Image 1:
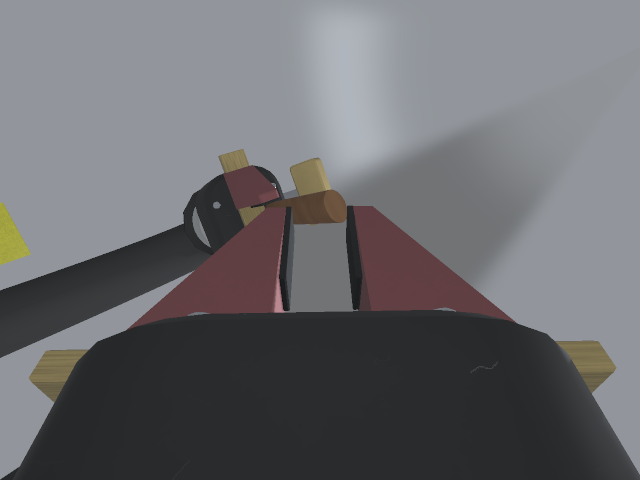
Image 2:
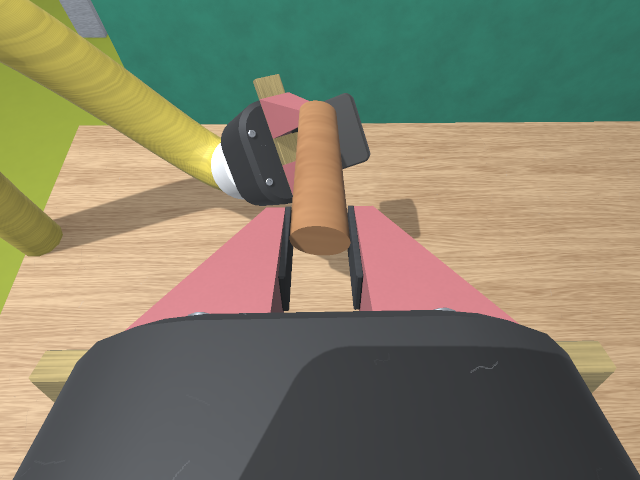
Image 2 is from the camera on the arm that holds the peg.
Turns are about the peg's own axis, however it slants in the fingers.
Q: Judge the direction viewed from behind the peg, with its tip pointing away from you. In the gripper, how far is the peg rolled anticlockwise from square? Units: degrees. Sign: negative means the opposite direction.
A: -10
